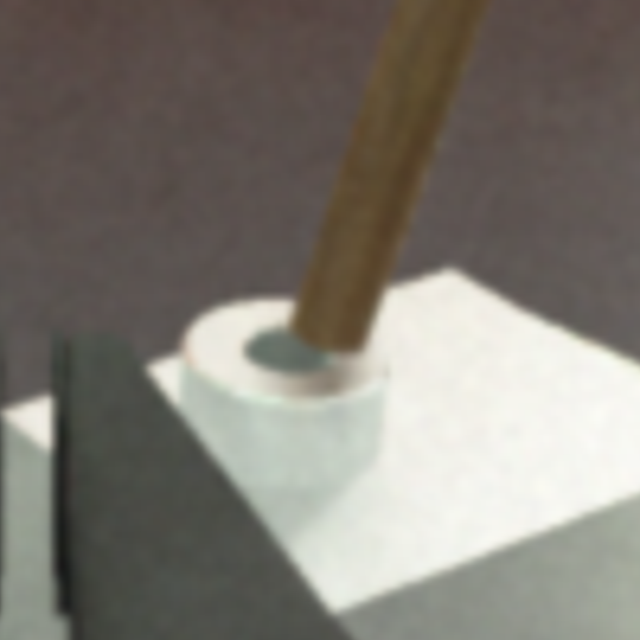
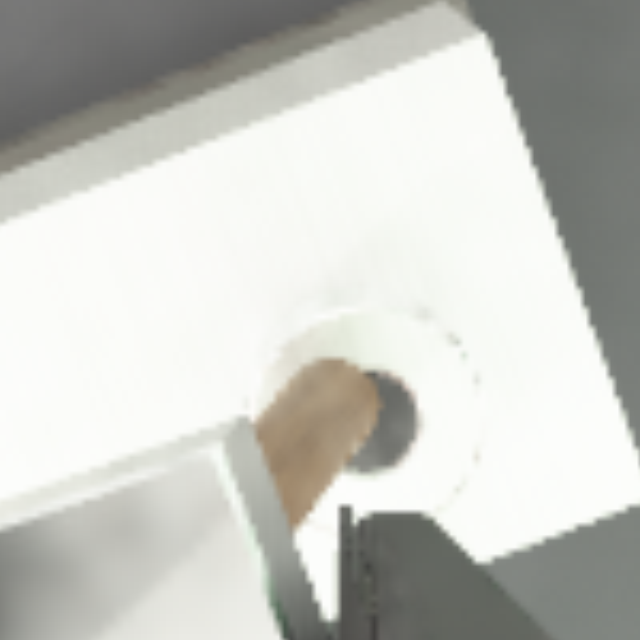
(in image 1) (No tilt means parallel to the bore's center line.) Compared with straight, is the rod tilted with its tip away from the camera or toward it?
It's tilted with its tip toward the camera.
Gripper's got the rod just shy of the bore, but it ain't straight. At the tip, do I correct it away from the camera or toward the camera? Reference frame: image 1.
Away
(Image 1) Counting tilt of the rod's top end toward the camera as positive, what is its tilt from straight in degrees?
-4°
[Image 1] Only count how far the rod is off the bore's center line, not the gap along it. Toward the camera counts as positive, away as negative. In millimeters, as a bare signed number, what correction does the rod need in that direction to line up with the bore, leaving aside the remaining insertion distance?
-0.8
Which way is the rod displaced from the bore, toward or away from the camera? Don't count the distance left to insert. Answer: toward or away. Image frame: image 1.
toward
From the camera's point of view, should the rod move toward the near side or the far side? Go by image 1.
Toward the far side.
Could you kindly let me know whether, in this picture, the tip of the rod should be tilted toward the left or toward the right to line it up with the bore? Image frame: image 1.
The tip should be tilted toward the right.
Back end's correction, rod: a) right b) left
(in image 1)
b
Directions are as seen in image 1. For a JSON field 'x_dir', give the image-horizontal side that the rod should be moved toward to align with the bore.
left
